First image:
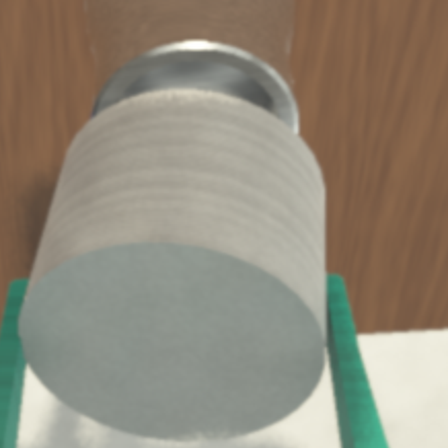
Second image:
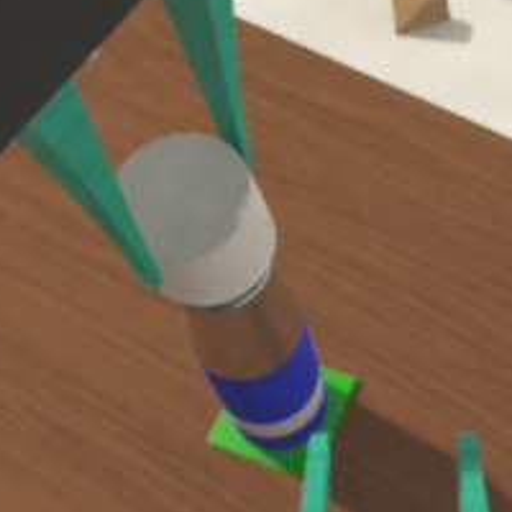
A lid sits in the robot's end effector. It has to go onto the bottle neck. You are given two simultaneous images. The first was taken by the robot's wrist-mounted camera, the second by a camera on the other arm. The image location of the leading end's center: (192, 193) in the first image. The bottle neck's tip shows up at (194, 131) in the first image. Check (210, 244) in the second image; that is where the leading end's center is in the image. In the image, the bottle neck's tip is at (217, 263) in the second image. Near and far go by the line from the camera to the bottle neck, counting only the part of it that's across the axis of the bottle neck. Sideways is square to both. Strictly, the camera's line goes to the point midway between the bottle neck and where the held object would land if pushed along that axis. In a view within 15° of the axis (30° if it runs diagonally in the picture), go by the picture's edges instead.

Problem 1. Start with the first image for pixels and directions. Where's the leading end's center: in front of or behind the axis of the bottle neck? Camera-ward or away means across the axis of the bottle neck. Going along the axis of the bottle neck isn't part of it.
Behind
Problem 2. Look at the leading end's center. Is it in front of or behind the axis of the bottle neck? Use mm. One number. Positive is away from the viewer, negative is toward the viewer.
+1
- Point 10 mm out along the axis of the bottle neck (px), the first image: (196, 180)
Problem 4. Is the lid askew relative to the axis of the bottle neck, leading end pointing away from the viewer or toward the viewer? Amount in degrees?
Toward, 0.5°
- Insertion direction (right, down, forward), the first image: [-0.02, -0.63, 0.78]
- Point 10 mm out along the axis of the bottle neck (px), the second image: (208, 243)
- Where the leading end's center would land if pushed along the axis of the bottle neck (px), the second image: (220, 266)
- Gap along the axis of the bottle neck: 11 mm
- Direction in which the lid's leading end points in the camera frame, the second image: [0.09, 0.37, 0.92]
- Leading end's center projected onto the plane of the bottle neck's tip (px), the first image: (190, 138)
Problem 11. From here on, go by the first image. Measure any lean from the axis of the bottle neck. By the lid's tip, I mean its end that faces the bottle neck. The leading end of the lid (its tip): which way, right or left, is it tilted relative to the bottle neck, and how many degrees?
Right, 6.5°
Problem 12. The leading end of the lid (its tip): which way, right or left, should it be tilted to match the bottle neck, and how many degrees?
Left, 6.5°
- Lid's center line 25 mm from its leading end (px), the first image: (170, 349)
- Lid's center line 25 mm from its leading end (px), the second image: (178, 196)
